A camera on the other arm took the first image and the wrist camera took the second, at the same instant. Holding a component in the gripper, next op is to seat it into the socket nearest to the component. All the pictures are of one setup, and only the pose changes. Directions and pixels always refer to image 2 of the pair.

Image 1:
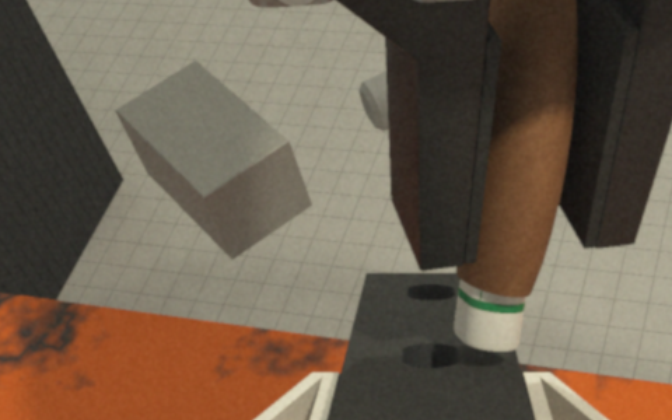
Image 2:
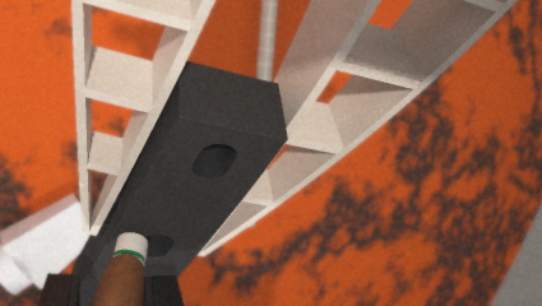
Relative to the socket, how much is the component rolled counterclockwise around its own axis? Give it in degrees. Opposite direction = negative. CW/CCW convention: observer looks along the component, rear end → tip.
15.2
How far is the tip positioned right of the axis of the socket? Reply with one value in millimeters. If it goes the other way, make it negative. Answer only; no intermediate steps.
-5.5
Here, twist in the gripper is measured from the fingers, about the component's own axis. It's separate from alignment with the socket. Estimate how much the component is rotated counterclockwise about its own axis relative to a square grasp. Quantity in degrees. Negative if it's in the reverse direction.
-0.2
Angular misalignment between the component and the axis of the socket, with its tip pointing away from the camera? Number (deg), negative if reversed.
1.6

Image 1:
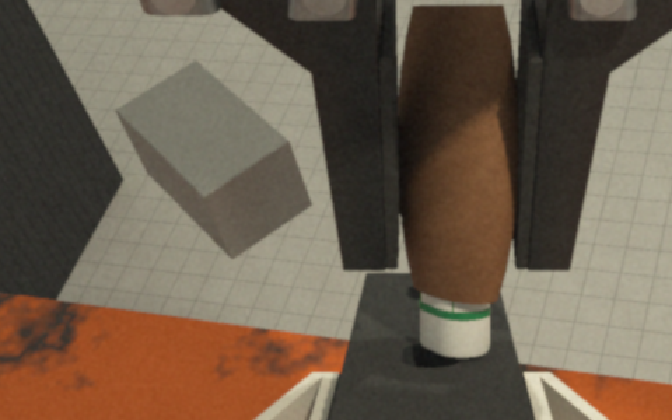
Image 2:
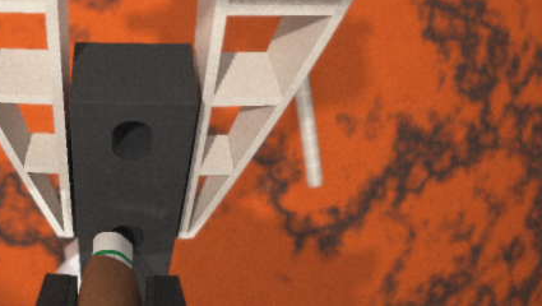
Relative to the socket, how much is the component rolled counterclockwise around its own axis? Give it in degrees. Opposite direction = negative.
30.8
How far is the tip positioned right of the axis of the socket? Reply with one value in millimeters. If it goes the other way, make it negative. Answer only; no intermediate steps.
-3.1
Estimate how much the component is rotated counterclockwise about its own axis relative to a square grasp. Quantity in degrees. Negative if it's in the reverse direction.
30.8
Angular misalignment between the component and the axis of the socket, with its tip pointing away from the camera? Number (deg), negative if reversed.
0.1

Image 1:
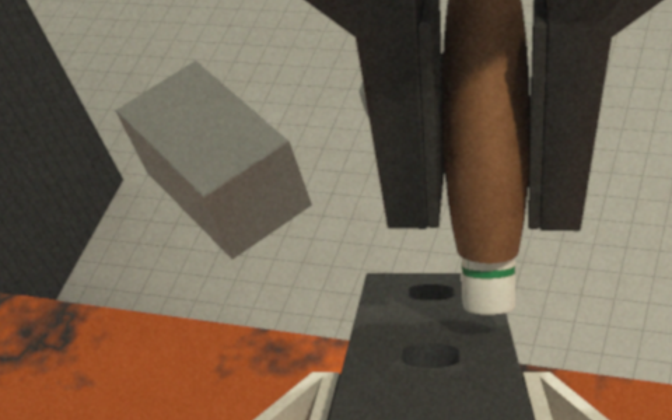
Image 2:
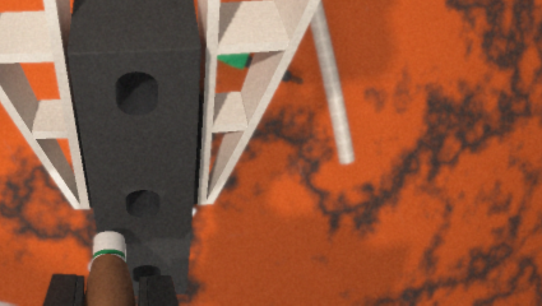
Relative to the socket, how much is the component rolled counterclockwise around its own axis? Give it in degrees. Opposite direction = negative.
1.0
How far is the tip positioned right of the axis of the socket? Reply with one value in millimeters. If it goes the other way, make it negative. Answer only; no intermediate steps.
-7.5
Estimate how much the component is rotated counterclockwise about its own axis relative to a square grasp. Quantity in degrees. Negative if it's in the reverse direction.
5.4
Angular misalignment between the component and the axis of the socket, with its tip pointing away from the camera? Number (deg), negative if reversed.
0.6

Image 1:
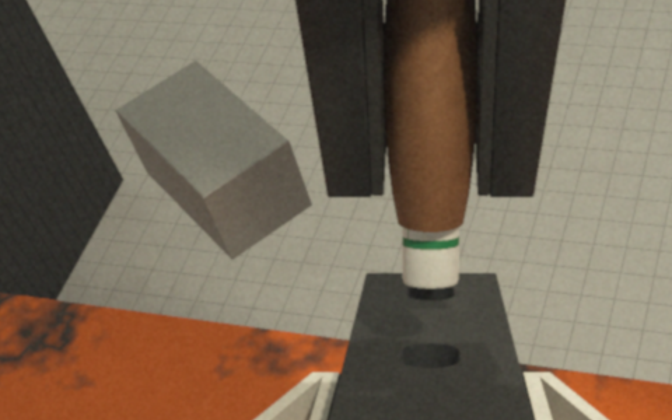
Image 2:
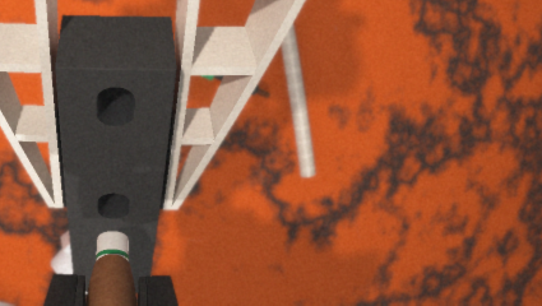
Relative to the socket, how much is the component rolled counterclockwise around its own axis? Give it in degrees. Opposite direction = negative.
0.0
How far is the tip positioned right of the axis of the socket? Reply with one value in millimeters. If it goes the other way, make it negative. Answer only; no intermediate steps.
0.0
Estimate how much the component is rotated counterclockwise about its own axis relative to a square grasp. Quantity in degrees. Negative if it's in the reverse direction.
0.0
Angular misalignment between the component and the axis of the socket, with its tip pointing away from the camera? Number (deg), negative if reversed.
0.0

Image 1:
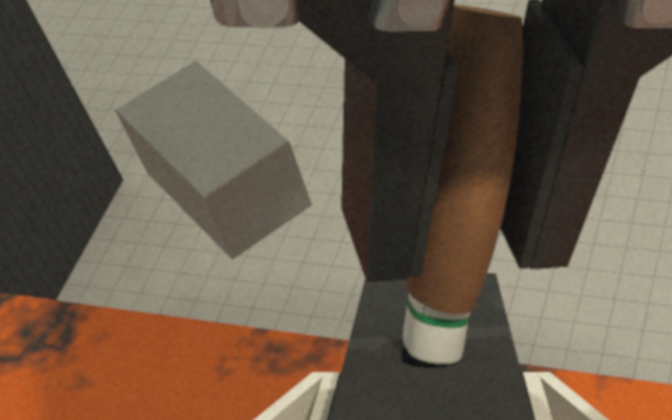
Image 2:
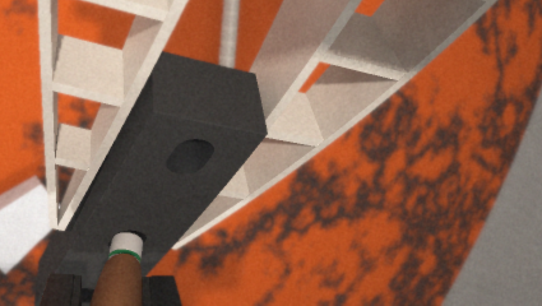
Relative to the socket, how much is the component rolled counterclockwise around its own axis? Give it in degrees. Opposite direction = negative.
12.1
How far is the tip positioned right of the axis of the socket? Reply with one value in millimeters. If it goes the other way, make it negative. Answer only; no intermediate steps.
-0.1
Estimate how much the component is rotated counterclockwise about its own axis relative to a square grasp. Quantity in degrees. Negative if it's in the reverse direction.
-5.8
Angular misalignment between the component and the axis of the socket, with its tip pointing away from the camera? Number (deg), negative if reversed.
5.4

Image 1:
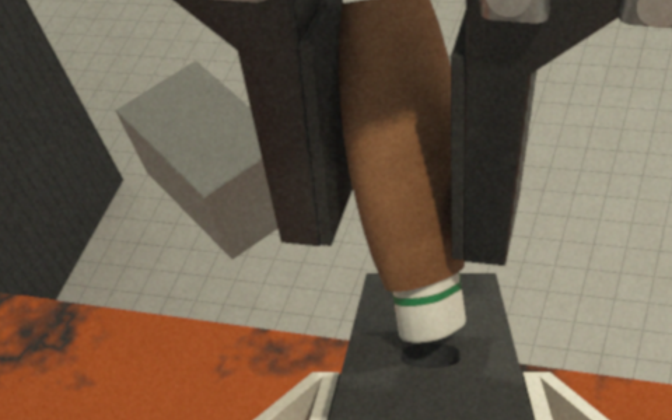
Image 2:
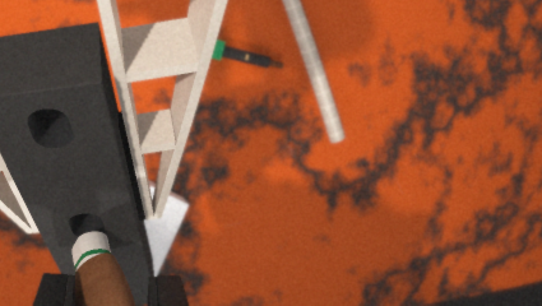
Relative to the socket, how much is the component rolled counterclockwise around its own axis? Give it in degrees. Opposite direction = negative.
-28.8
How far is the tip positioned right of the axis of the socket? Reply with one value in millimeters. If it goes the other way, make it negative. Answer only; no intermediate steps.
0.3
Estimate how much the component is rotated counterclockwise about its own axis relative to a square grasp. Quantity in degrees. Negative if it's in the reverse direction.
-19.3
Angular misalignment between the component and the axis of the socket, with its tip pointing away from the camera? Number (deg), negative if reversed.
1.2
